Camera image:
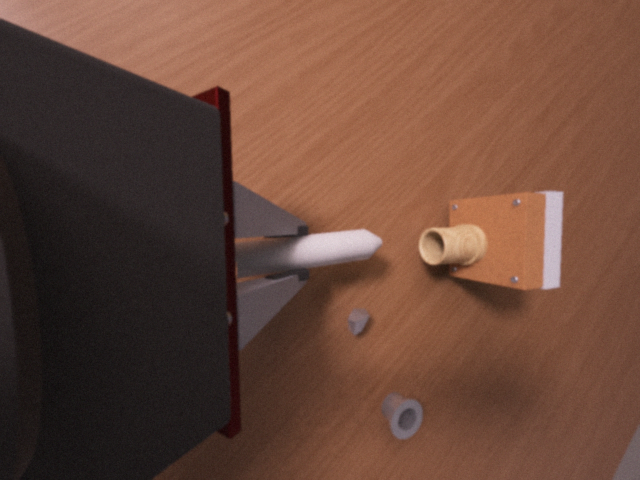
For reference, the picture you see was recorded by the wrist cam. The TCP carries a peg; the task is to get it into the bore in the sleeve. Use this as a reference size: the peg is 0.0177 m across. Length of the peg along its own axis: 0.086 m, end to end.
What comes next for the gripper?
Swing the peg's back end 4° toward the top of the picture, pivoting on its leading end. Shift the peg 4.3 mm toward the bottom of the picture and 2.3 mm further from the camera. Then guide it straight in.

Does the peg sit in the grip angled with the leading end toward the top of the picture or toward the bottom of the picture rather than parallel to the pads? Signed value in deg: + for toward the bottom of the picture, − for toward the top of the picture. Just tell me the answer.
-4

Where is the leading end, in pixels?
(379, 242)

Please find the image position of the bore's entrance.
(431, 246)

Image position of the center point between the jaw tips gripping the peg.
(304, 252)

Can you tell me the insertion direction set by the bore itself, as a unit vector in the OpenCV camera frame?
[0.92, -0.04, 0.39]

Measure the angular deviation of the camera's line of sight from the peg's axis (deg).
55°

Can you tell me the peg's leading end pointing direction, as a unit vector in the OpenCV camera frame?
[0.91, -0.10, 0.40]

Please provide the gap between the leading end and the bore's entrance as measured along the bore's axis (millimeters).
43.5 mm

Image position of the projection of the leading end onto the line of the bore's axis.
(377, 249)

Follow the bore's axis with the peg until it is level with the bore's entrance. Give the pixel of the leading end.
(433, 239)
